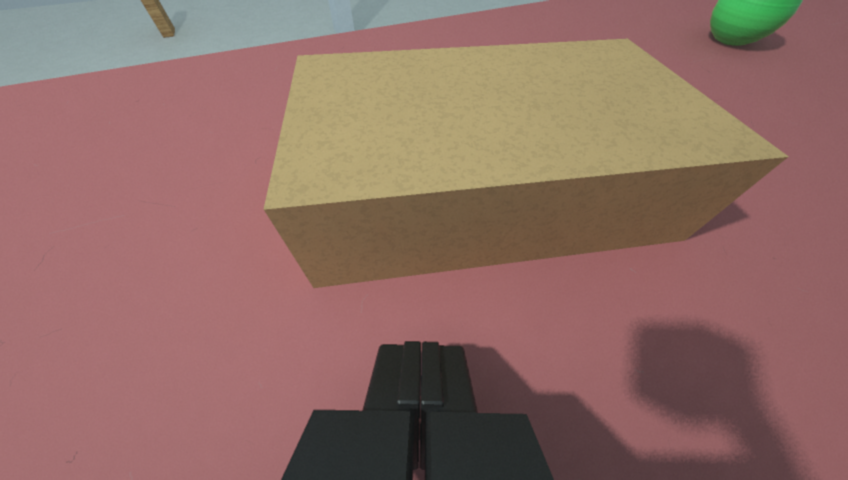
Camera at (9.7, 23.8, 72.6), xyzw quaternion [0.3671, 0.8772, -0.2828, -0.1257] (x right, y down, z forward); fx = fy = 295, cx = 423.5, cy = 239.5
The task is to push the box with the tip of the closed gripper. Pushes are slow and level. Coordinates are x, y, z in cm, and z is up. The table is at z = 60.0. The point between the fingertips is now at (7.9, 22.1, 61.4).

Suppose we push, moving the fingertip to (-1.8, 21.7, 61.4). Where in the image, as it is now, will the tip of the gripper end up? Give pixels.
(549, 214)

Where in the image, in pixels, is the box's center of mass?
(490, 147)

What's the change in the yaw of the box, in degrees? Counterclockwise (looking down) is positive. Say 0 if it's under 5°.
12

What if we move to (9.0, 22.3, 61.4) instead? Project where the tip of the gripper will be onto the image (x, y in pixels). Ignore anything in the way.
(402, 395)
